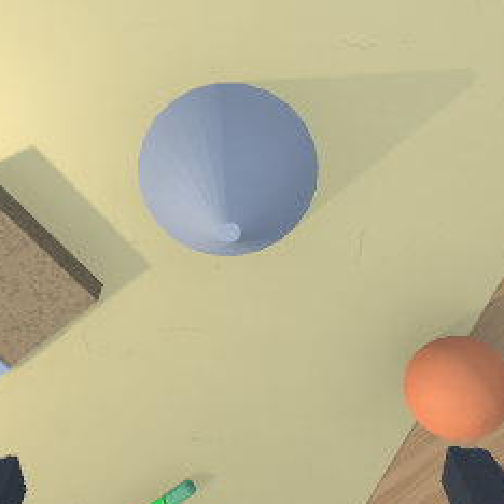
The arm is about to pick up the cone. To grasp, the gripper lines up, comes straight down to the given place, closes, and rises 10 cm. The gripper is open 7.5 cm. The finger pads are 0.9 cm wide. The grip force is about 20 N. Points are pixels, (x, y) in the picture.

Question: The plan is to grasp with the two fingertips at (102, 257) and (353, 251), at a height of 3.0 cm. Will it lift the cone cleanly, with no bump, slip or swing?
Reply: No
